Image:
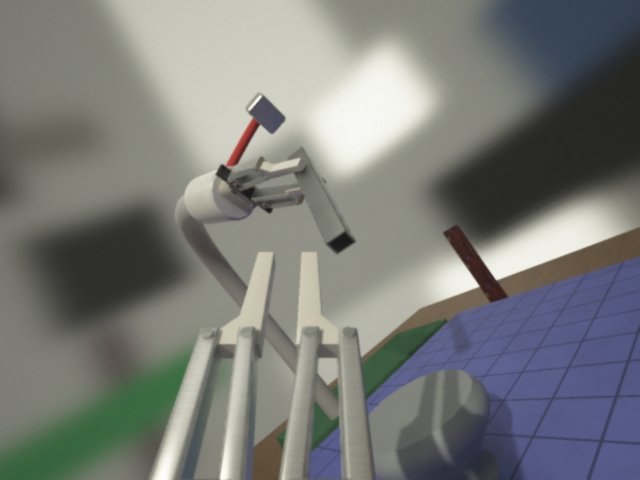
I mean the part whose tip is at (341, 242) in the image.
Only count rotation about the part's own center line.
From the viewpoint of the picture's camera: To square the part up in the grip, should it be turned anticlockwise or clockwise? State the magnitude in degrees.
Anticlockwise, 7°

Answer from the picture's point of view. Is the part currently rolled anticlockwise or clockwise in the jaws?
Clockwise
